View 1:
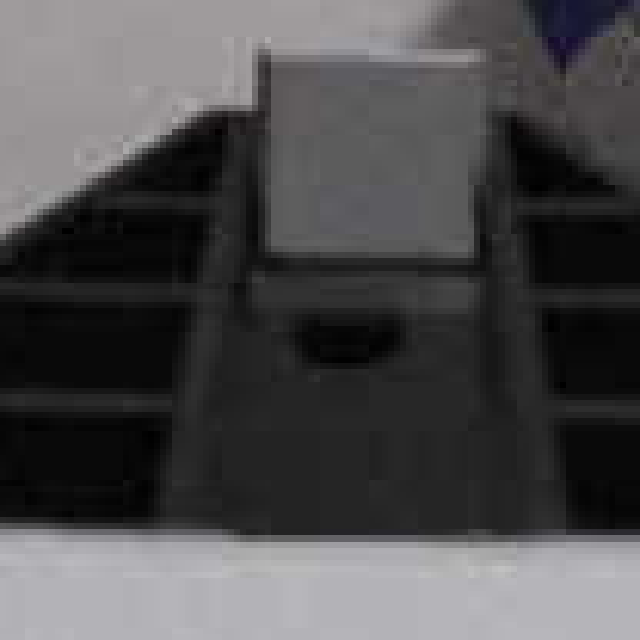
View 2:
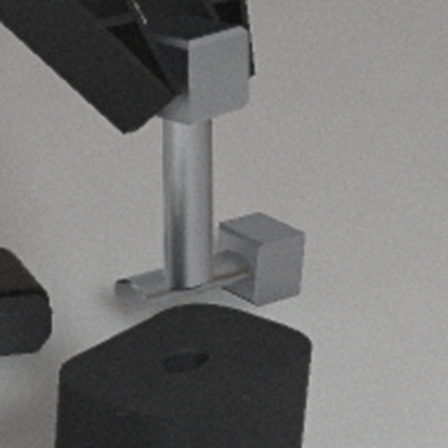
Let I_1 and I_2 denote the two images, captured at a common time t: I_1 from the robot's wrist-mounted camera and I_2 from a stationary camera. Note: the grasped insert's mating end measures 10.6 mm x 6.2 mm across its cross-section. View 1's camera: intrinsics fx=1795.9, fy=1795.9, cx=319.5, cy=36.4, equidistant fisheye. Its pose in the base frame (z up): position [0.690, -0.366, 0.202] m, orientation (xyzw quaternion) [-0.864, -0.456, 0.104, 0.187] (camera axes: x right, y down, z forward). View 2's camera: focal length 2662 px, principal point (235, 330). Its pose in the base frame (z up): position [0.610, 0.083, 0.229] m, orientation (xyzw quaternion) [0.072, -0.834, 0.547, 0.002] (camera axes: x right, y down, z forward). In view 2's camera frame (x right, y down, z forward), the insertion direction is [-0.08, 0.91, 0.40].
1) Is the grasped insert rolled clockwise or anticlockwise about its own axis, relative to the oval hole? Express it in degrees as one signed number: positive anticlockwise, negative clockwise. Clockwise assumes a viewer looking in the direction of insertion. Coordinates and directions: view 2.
-9
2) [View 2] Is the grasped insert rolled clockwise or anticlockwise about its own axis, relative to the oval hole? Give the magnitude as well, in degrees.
Clockwise, 9 deg
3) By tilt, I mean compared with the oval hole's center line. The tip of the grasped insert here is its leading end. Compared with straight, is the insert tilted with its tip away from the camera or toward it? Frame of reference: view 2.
It's tilted with its tip toward the camera.
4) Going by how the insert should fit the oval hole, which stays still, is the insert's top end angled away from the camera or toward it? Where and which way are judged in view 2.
The top end is angled 3 degrees away from the camera.
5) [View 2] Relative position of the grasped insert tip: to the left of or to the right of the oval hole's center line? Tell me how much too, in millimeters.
Left, 0.2 mm
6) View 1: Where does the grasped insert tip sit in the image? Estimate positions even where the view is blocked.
(349, 294)
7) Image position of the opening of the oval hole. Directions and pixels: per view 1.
(348, 335)
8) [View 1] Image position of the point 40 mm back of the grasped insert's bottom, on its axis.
(367, 178)
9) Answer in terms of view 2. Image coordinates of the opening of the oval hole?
(184, 360)
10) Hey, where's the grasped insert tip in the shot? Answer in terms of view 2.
(189, 283)
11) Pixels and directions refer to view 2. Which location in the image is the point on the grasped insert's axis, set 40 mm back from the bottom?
(186, 59)
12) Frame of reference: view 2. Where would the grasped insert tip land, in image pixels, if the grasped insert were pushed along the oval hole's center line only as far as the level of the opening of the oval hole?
(183, 360)
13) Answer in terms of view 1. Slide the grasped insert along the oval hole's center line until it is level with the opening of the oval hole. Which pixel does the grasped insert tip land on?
(348, 337)
